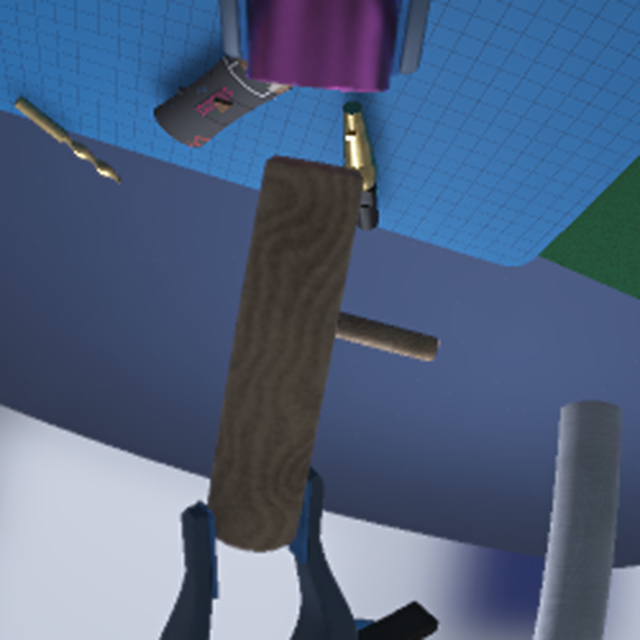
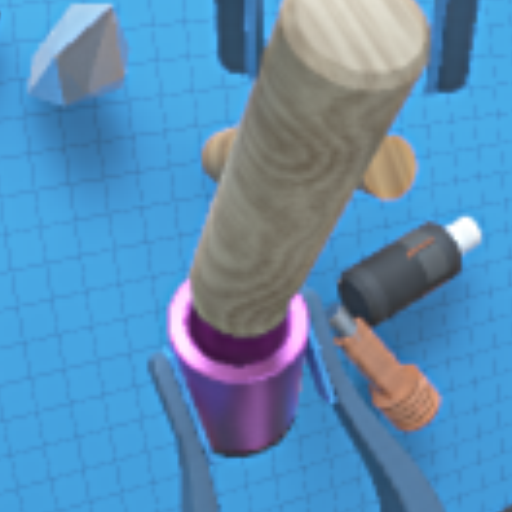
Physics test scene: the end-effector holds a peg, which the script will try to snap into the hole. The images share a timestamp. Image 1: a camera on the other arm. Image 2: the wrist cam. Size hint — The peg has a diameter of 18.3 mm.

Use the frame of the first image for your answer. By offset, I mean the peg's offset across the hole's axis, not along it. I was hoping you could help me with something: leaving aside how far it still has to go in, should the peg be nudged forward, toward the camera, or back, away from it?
back
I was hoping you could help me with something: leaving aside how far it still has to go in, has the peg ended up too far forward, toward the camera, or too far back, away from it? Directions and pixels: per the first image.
forward
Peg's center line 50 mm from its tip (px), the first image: (268, 425)
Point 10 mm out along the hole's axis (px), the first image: (312, 138)
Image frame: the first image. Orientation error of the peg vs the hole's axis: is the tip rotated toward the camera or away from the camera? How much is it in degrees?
Away, 11.2°
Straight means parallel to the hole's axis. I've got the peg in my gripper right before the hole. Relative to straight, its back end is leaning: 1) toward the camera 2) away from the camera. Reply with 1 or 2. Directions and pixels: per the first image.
1
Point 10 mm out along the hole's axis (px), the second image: (239, 289)
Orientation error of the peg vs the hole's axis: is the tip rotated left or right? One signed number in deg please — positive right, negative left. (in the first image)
+5.2
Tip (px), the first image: (316, 162)
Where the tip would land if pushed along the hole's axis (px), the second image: (238, 331)
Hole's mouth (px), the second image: (238, 319)
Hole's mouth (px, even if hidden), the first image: (317, 83)
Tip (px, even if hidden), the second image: (239, 289)
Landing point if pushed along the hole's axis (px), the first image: (324, 85)
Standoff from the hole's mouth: 14.1 mm
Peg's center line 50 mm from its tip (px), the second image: (310, 130)
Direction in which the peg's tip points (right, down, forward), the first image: [0.18, -0.98, -0.02]
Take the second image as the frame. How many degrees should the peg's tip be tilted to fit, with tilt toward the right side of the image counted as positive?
9.8°
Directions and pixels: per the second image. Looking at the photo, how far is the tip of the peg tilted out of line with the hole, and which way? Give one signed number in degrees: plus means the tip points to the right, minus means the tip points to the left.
-9.8°
